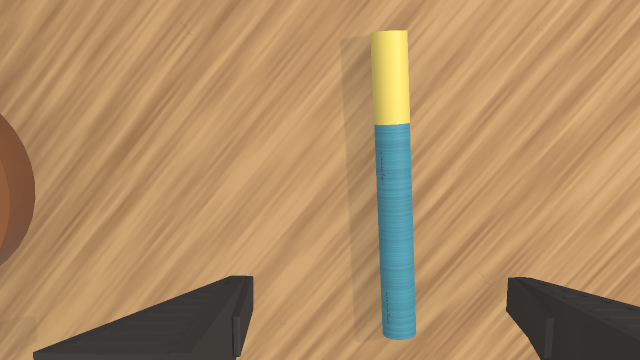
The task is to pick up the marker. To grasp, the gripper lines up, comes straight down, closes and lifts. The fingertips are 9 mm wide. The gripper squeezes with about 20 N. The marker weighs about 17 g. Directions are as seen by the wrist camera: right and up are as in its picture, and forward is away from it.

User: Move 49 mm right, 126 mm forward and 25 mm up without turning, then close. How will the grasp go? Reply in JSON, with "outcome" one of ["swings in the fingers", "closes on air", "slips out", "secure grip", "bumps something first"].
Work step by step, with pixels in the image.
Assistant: Open fingertips: [390, 188] and [528, 189]
Their height above the table: 6 mm
Way in: a finger hits the marker at [392, 183].
Answer: {"outcome": "bumps something first"}

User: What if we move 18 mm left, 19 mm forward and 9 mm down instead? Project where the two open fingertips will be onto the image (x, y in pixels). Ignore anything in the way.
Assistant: [198, 312] and [422, 313]

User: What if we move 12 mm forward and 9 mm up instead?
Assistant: [258, 253] and [493, 254]
